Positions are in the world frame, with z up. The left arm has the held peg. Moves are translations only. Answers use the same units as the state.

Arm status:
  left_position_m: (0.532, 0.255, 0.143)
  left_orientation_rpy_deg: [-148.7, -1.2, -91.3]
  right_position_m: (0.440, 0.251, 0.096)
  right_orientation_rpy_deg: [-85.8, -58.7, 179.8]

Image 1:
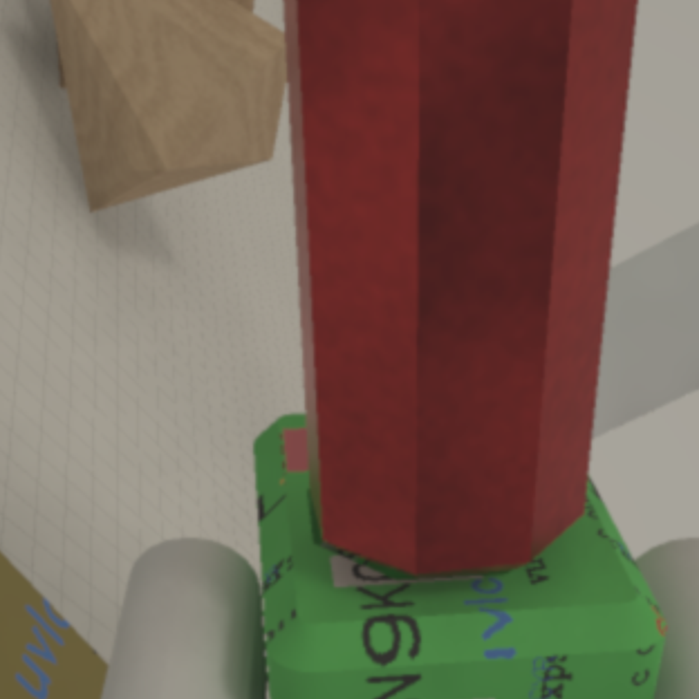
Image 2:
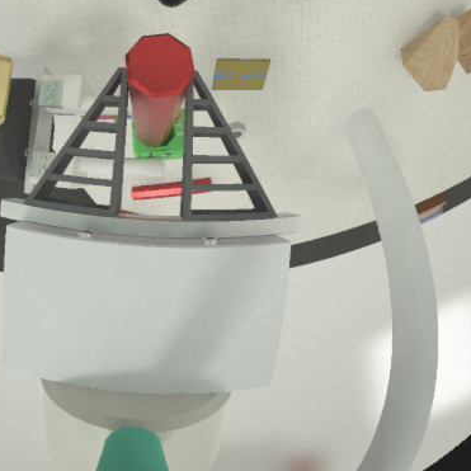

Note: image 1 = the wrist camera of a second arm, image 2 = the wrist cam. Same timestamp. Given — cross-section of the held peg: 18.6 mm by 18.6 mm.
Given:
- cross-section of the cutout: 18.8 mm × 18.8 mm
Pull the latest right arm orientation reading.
[-85.8, -58.7, 179.8]

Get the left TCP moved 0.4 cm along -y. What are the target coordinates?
(0.532, 0.251, 0.143)
